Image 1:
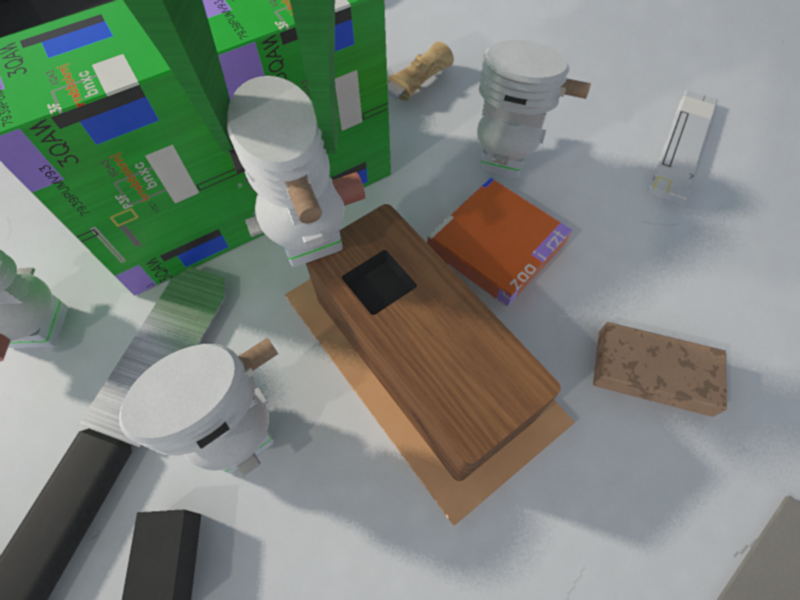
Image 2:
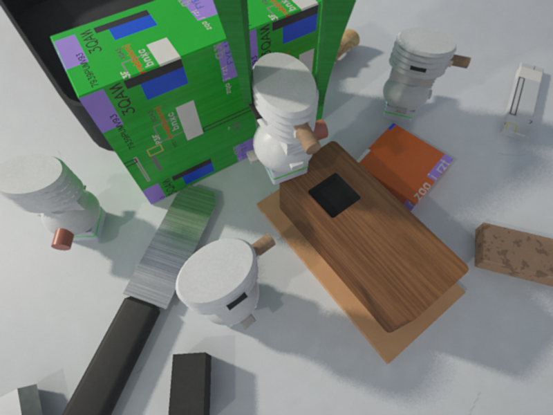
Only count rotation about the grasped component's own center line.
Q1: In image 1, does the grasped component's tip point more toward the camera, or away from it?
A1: Away
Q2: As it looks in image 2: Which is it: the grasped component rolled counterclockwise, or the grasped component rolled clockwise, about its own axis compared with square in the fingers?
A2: Counterclockwise
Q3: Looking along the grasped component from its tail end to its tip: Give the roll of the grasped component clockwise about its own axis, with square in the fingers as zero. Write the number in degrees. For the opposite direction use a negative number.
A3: -24
